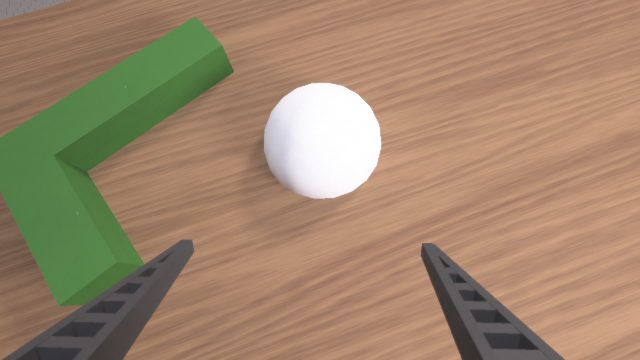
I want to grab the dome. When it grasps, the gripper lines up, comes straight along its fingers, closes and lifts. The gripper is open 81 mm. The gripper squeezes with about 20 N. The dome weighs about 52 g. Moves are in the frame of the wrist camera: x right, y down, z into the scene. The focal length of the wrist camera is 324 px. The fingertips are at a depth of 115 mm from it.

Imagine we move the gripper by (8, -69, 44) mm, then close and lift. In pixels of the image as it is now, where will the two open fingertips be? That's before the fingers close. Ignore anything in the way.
(244, 87) and (410, 86)

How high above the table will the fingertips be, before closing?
41 mm

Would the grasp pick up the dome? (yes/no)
no

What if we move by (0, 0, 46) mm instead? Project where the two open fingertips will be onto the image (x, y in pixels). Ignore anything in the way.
(229, 227) and (391, 229)

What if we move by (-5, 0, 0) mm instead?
(178, 245) and (406, 249)
